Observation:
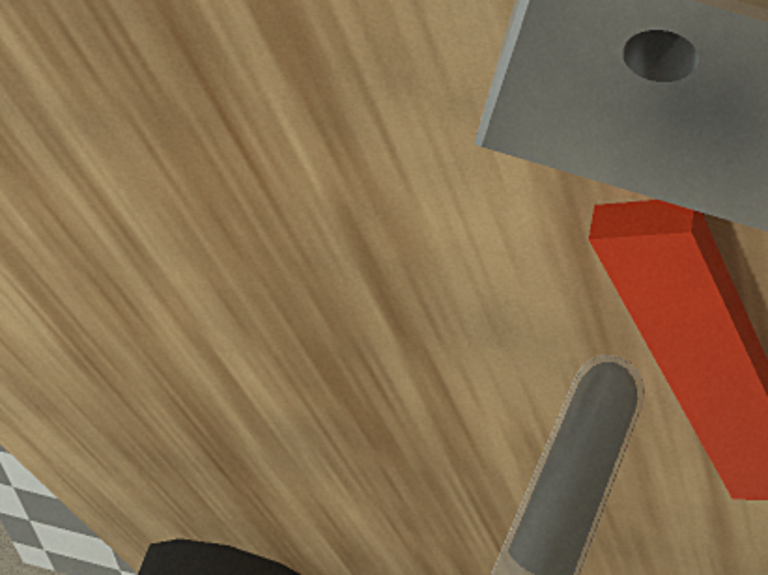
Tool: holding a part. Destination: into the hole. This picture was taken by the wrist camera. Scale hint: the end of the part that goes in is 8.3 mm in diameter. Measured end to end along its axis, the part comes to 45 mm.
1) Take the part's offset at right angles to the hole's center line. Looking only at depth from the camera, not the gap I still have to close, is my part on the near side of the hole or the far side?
It's on the far side.

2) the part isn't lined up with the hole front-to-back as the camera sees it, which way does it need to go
forward, toward the camera

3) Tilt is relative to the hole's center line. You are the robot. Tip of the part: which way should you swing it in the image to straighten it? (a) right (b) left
b

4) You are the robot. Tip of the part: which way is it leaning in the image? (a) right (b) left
a

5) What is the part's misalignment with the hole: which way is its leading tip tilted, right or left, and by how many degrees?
Right, 13 degrees
